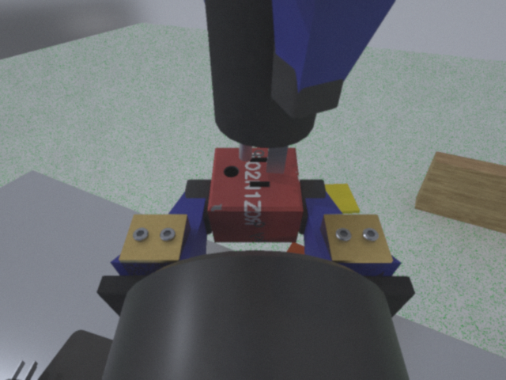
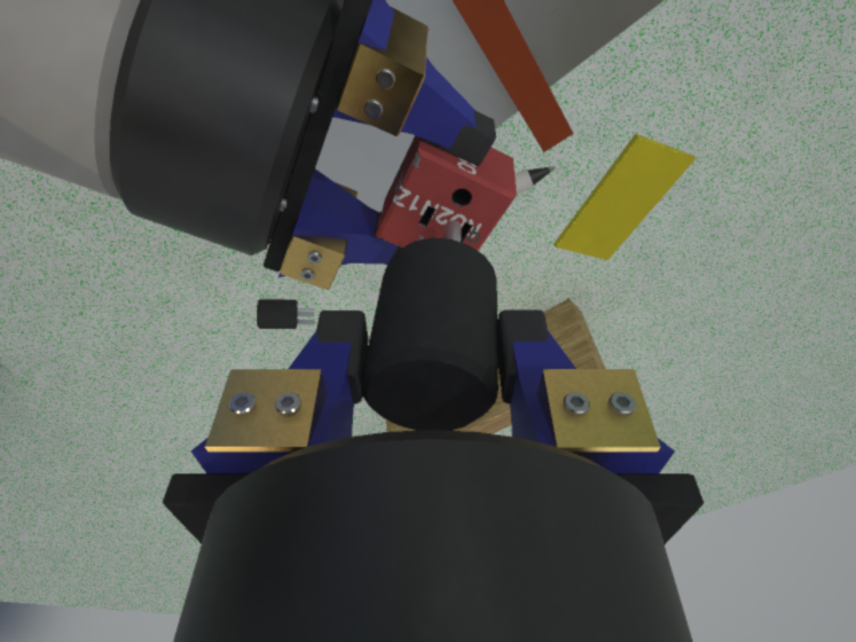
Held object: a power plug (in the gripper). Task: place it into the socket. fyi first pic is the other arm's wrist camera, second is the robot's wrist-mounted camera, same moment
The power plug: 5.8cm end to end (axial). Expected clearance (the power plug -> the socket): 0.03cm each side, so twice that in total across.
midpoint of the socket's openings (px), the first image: [246, 171]
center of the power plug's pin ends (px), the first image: [261, 158]
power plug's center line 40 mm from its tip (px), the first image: [269, 53]
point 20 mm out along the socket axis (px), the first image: [245, 131]
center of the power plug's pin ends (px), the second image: [443, 239]
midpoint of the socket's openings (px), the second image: [452, 212]
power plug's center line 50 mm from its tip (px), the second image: [430, 369]
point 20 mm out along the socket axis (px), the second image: [450, 252]
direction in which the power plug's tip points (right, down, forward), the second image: [0.08, -0.73, 0.68]
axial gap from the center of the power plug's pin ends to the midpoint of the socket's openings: 7.0 mm
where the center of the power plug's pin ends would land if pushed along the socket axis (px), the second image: [444, 226]
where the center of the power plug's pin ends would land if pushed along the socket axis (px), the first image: [260, 171]
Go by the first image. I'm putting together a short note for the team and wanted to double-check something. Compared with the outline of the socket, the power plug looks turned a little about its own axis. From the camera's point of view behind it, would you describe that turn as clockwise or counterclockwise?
Clockwise
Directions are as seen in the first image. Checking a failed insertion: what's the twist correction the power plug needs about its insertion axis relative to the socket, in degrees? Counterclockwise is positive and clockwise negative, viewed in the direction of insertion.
3.0°
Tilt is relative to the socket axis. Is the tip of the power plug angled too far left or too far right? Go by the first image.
Too far left
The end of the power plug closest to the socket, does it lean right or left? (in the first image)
It leans left.
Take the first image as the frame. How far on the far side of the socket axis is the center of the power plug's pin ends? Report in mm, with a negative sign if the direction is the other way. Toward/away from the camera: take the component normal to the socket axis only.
0.0
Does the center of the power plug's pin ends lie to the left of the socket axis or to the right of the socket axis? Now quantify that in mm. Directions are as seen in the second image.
left, 2.2 mm
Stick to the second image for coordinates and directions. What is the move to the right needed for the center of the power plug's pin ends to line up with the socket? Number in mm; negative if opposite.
2.2
